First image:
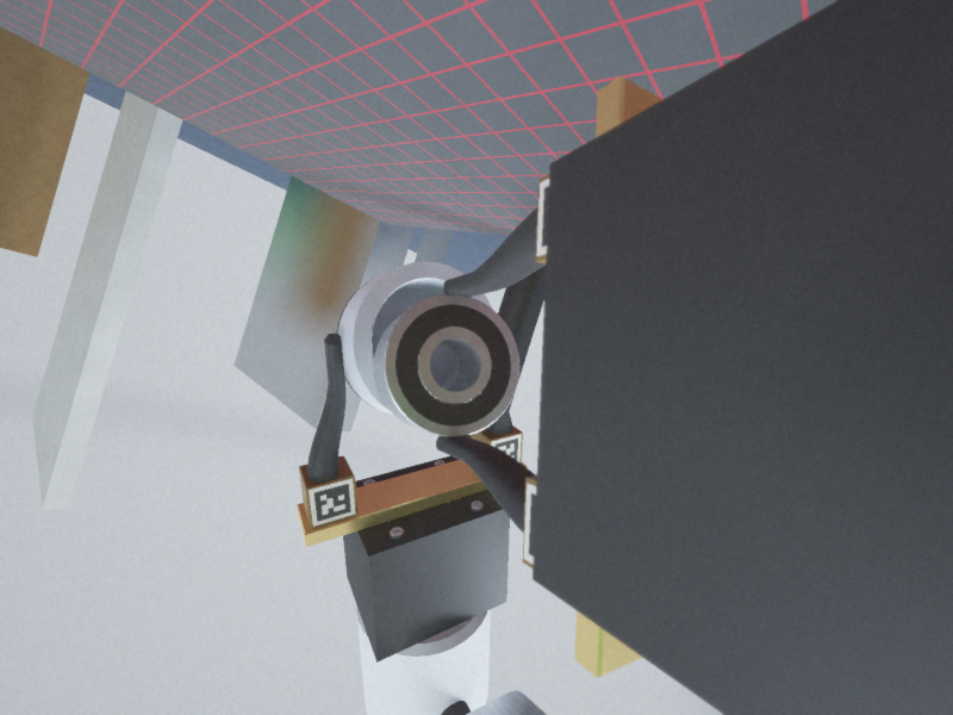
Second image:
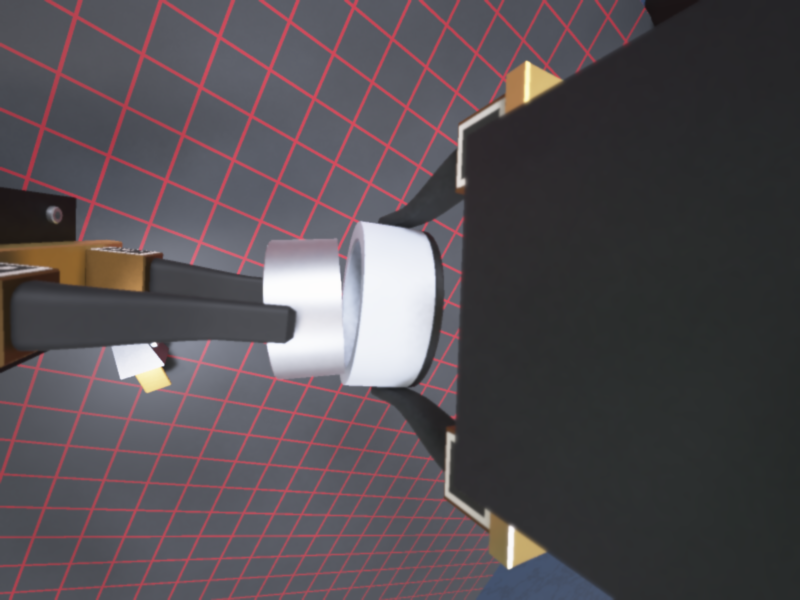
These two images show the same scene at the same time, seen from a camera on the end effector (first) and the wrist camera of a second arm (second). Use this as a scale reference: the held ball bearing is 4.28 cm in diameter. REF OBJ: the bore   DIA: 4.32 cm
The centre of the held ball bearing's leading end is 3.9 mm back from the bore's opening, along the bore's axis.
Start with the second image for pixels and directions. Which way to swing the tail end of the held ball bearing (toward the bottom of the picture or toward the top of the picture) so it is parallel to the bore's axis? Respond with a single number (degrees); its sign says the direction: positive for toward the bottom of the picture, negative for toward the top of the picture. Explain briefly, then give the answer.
Leading end at (340, 306)
10 mm back along its center line: (308, 307)
If it were straight, that would be at (308, 303)
The difference has a component of 4.7 px toward the bottom of the picture
At about 3.17 px/mm, that's 4.7 / 3.17 = 1.5 mm
Its tail end leans asin(1.5 / 10) = 9° that way, so its leading end points toward the top of the picture
=> -9
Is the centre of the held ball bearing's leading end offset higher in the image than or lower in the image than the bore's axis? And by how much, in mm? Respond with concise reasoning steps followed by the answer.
Leading end at (340, 306), bore at (349, 302)
Gap along the axis ≈ 3.9 mm
Pushed straight in, it lands at (352, 307)
Its miss has a component of 4.4 px toward the bottom of the picture
Scale that way ≈ 2.99 px/mm
Offset = 4.4 / 2.99 = 1.5 mm
=> Lower, 1.5 mm
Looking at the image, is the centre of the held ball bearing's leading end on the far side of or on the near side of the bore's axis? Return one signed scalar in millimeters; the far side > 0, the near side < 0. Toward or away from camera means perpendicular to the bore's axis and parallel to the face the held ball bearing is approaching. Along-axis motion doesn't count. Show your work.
The second image: leading end at (340, 306), bore at (349, 302)
The first image: leading end at (437, 367), bore at (433, 342)
Let g be the gap along the axis, d the offset away from the second image's camera, and s the offset downward in the second image
s ≈ 1.5 mm
In the second image it looks 2.7 mm out along the axis: 0.99 g + 0.13 d = 2.7
In the first image it looks 8.7 mm across the axis (down is positive): -1.0 d + 0.06 s = 8.7
Solving: g = 3.9 mm, d = -8.6 mm
=> -8.6
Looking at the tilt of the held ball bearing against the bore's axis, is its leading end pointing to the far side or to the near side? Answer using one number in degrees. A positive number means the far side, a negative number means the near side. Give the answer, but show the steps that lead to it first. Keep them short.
If it were straight, the held ball bearing would be seen about 84° from end-on
It's seen about 89° from end-on
Its tail end leans 89 - 84 = 5° to the far side, so its leading end points to the near side
=> -5
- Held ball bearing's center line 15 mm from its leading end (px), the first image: (451, 365)
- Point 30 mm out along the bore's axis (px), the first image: (477, 339)
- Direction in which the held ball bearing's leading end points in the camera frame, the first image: [-0.37, 0.07, 0.93]
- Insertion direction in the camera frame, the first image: [-0.51, -0.01, 0.86]
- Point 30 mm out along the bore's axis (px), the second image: (257, 293)
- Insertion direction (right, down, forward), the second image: [0.96, 0.10, 0.26]
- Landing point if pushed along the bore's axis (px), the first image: (432, 367)
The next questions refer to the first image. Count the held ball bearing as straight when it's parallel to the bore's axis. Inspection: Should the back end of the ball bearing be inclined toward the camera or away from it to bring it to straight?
The back end should be inclined 9° away from the camera.
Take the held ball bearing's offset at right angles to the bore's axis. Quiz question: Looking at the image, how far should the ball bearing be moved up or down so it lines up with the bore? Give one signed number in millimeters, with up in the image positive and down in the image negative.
+8.8 mm
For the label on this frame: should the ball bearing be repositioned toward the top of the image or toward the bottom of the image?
Top
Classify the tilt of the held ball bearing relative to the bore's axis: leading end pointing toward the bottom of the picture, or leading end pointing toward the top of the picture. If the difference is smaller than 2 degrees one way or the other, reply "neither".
Down
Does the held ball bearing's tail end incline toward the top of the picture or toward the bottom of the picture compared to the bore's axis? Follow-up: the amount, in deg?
Up, 4 degrees
